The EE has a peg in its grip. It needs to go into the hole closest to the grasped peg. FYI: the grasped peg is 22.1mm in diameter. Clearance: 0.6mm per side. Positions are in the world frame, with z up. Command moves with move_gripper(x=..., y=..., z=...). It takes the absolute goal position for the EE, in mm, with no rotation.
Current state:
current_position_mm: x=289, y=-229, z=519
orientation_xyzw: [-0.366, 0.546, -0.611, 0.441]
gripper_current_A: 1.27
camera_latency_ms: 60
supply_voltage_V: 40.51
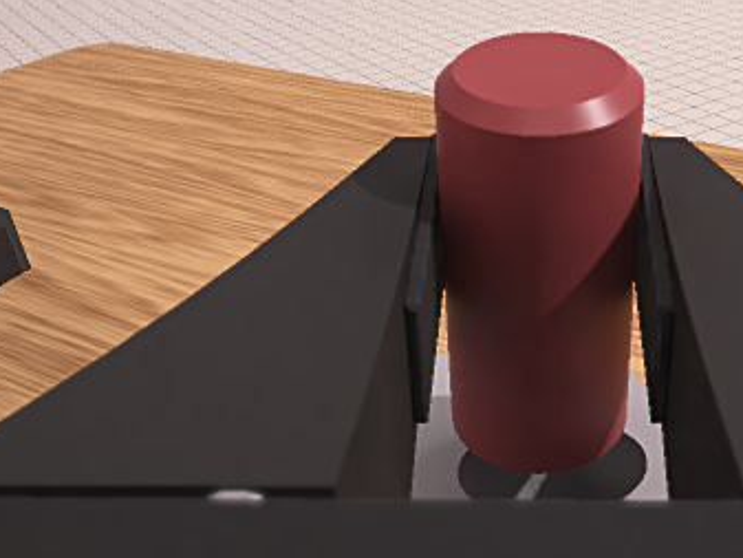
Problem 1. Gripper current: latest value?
1.27 A
